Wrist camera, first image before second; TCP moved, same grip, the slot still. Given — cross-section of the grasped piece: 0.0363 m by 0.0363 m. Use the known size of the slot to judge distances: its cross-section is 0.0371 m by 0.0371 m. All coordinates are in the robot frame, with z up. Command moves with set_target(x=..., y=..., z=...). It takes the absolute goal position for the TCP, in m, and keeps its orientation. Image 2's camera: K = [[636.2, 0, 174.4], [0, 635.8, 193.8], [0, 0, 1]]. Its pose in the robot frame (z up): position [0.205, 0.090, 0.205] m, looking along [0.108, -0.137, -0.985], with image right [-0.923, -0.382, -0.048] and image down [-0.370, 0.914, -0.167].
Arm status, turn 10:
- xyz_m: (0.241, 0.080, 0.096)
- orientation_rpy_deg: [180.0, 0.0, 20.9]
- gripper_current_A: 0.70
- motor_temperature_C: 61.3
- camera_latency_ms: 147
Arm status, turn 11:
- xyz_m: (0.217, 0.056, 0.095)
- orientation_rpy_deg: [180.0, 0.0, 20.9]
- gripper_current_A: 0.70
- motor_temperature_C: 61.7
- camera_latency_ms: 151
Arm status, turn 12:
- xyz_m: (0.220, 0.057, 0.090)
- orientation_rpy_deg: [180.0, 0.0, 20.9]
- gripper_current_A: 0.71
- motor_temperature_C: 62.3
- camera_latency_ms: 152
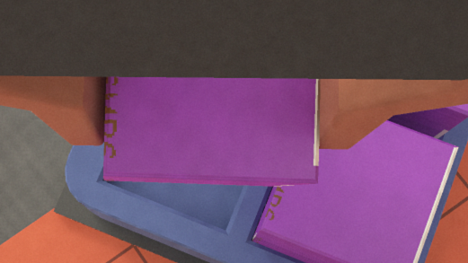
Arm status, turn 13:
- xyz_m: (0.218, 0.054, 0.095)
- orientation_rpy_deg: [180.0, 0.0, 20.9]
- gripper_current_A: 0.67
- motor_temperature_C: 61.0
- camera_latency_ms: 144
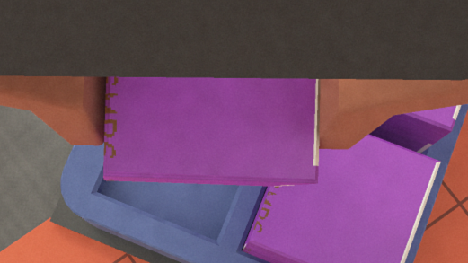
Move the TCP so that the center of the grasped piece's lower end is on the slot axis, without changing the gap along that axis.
set_target(x=0.222, y=0.057, z=0.095)
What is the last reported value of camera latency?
144 ms
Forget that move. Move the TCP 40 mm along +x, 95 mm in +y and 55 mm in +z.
set_target(x=0.258, y=0.149, z=0.150)
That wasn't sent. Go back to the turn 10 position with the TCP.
set_target(x=0.241, y=0.080, z=0.096)
